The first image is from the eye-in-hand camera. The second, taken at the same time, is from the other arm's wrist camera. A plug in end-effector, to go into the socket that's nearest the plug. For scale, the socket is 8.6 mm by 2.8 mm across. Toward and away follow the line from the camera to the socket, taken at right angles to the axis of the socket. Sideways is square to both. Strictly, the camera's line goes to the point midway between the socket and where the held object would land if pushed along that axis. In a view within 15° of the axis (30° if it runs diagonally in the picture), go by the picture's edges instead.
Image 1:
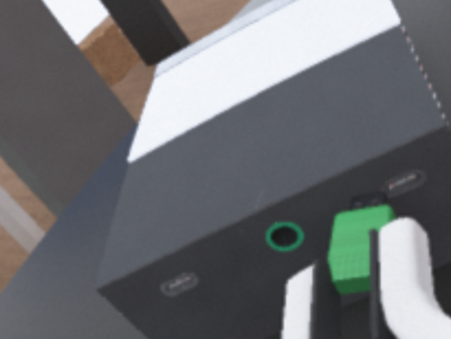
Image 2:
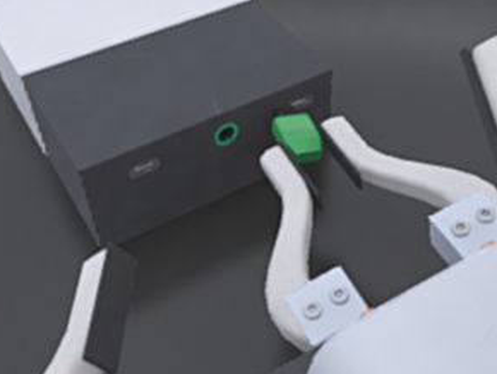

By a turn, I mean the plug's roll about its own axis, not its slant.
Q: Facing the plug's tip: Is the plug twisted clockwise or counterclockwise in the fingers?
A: counterclockwise
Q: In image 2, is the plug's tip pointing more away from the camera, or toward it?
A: away
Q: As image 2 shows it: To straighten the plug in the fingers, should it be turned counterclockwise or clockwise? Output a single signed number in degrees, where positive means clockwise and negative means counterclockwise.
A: -19
